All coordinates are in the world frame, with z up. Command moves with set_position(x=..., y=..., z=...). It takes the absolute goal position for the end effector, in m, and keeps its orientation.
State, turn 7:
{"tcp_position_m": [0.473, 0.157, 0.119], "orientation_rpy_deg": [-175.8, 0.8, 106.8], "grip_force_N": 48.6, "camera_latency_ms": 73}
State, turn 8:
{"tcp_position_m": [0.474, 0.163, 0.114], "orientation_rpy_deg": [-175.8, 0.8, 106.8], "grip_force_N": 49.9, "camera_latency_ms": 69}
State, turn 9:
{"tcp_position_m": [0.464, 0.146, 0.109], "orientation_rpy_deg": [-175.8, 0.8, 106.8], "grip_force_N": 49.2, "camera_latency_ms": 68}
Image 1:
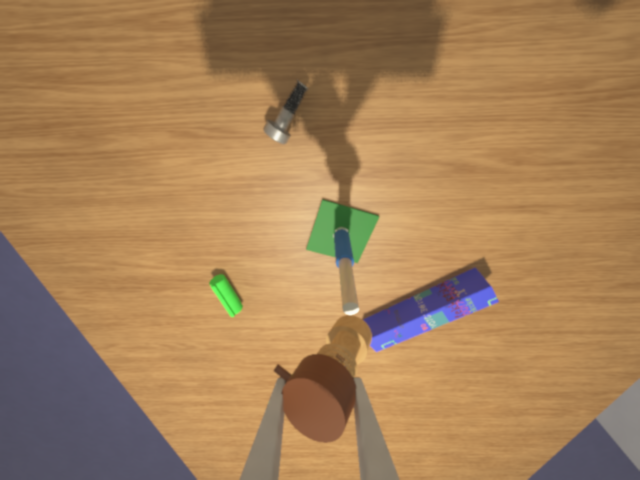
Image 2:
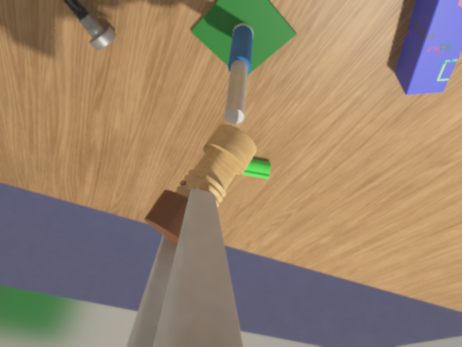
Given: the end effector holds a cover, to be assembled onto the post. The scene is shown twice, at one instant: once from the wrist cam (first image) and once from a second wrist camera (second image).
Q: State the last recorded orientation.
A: [-175.8, 0.8, 106.8]
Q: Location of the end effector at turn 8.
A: [0.474, 0.163, 0.114]
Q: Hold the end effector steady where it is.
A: set_position(x=0.464, y=0.146, z=0.109)
